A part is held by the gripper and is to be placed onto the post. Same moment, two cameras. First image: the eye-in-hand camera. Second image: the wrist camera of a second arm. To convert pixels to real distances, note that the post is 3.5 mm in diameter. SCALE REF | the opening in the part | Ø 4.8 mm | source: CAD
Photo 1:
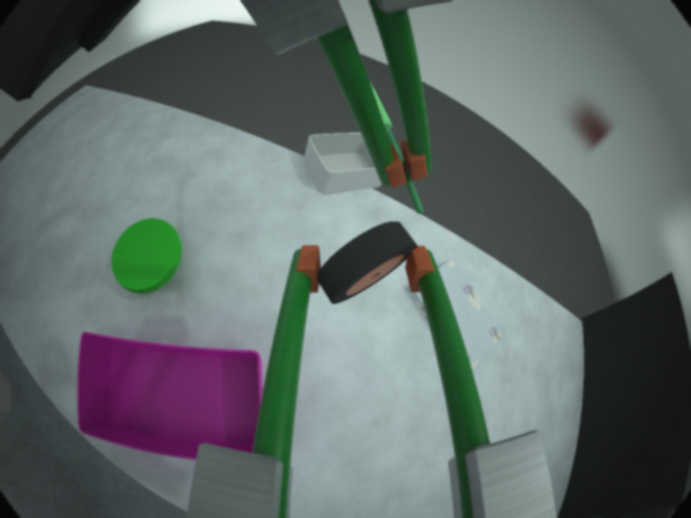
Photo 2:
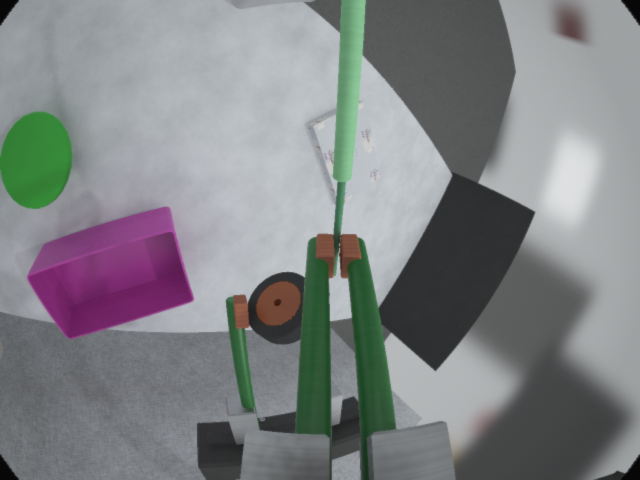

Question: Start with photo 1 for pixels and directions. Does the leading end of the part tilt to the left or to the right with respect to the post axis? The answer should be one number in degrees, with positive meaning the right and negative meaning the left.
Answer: -20
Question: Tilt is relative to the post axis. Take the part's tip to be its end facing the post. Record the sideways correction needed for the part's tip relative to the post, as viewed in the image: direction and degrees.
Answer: Right, 20°
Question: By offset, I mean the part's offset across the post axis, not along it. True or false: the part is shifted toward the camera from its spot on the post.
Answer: True
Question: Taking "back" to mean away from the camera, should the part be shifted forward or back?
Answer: back
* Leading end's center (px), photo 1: (359, 252)
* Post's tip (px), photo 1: (420, 212)
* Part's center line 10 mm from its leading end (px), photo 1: (372, 271)
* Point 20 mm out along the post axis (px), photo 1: (433, 252)
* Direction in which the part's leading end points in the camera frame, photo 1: [-0.53, -0.80, 0.27]
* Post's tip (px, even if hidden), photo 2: (332, 274)
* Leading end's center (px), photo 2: (277, 302)
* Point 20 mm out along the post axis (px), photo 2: (330, 295)
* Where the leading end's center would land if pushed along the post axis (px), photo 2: (274, 288)
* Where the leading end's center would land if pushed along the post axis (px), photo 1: (352, 224)
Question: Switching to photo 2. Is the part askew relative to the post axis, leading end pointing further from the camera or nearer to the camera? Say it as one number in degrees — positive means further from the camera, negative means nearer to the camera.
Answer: -5
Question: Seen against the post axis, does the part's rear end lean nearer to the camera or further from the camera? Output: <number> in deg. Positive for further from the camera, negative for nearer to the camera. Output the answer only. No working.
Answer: 5
